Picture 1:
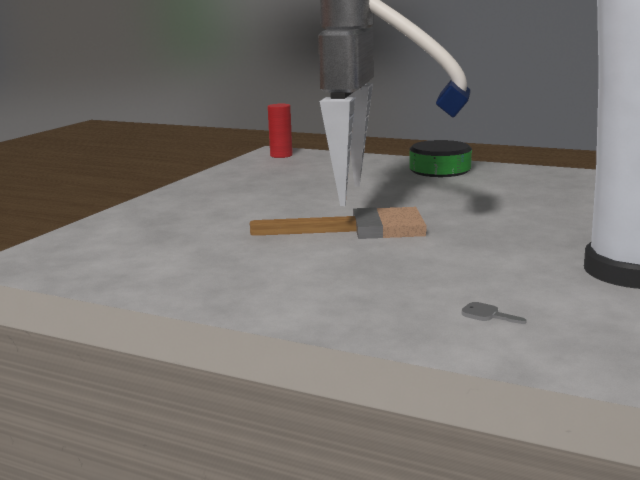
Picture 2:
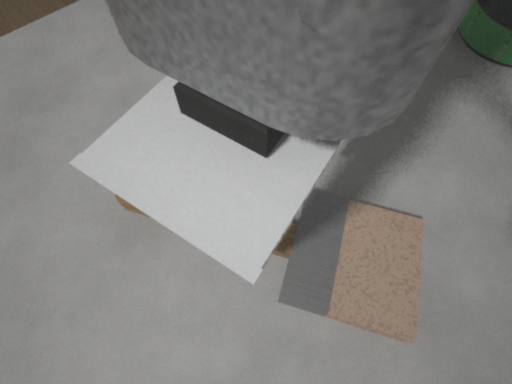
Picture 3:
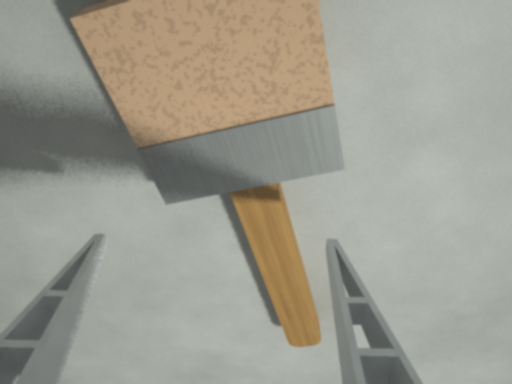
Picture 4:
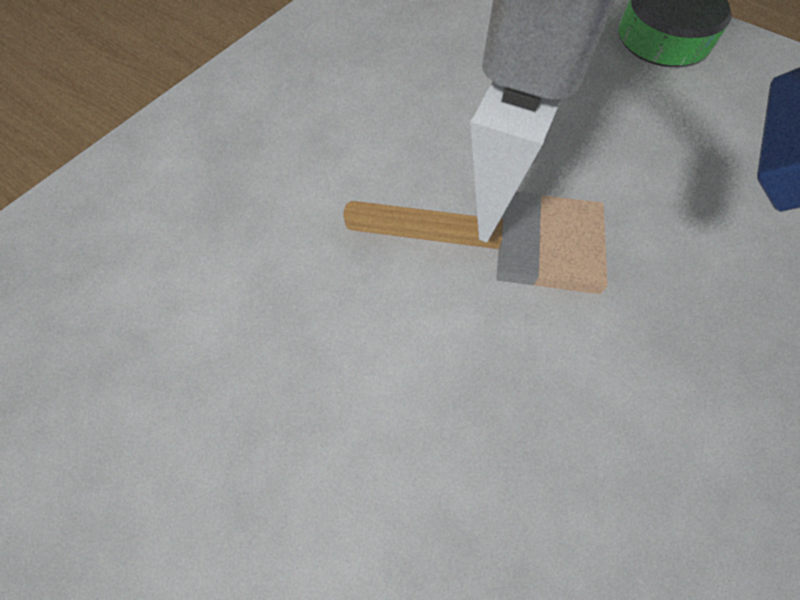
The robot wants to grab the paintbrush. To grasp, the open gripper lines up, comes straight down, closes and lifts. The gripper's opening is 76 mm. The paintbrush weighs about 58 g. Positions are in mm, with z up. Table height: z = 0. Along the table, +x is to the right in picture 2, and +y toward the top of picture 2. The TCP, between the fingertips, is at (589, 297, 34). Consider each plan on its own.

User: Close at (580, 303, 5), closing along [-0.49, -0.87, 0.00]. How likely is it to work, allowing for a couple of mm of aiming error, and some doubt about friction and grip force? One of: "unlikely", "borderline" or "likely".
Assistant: likely

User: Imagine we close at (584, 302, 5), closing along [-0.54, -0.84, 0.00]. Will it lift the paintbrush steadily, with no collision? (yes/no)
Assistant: yes

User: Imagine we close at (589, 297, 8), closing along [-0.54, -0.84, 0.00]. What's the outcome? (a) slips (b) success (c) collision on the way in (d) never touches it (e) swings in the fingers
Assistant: b

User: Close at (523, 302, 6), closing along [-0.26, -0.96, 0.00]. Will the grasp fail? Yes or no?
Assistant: No
